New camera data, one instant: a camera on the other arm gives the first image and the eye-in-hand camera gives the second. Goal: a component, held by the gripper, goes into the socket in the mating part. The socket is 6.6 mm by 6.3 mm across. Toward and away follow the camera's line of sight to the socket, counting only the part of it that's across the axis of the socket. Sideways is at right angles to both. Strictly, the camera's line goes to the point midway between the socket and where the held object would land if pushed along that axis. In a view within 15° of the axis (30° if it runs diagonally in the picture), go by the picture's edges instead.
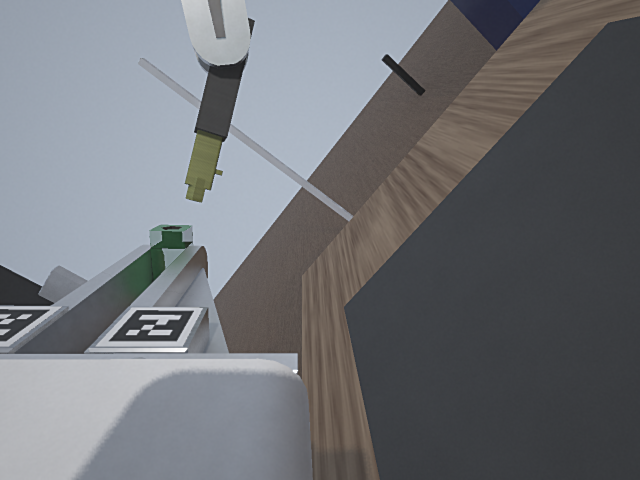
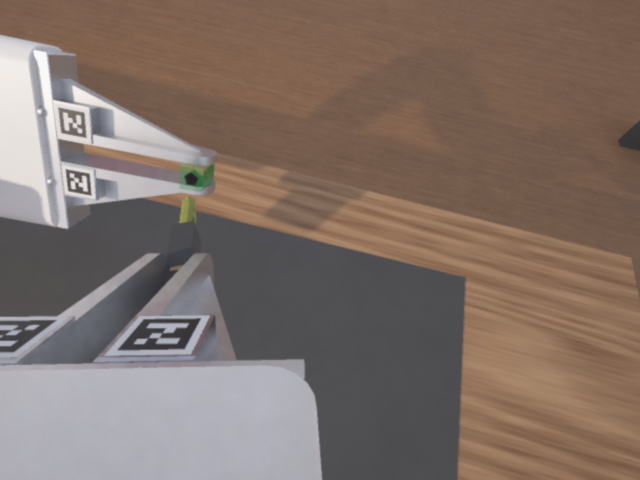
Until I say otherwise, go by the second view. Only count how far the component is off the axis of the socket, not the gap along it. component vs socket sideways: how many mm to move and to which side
0.9 mm, left
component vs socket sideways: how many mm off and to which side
0.9 mm, right
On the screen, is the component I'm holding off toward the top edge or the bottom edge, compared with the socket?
bottom
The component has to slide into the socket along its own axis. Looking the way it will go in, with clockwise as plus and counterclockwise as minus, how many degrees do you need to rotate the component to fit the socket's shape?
+17°
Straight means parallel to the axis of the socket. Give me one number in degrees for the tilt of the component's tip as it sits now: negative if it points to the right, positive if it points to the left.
+10°
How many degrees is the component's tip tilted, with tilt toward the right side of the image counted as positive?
-10°
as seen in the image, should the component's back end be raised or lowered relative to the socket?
it should be raised.
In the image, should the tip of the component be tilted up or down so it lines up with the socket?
down
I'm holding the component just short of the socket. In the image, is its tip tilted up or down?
Up
